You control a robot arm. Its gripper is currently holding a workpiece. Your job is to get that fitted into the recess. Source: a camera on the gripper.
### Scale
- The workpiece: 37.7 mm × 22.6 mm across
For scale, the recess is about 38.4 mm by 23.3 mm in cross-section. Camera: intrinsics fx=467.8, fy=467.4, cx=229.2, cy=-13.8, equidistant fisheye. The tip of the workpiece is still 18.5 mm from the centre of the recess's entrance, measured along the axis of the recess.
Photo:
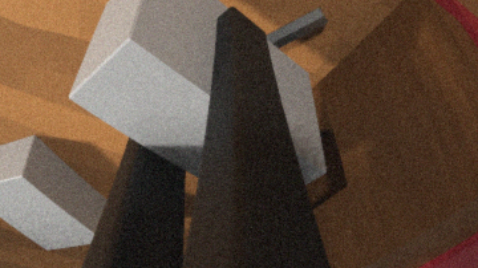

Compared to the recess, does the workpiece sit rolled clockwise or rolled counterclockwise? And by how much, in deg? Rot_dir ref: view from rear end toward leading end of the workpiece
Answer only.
0°
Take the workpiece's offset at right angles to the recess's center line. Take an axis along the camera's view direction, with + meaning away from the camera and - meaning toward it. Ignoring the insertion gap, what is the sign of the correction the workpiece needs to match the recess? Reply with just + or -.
+
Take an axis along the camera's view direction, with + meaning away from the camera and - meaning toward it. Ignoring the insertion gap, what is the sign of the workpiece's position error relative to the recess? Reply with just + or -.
-
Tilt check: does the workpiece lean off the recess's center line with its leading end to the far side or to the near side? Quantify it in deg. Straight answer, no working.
3° to the far side
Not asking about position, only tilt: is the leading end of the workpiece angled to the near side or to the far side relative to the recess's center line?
Far side
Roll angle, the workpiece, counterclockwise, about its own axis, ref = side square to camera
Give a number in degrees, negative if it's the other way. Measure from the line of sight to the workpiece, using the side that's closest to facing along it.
-35
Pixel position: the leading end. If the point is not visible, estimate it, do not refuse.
[286, 139]
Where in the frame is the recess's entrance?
[309, 155]
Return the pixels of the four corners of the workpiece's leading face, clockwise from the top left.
[256, 112], [308, 75], [326, 172], [261, 208]
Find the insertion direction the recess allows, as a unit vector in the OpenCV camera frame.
[0.81, 0.47, 0.35]
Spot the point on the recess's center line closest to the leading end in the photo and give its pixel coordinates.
[264, 137]
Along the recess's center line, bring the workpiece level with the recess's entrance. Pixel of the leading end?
[332, 157]
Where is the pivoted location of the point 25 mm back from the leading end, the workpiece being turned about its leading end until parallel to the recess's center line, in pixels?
[212, 107]
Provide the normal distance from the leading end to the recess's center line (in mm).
11.3
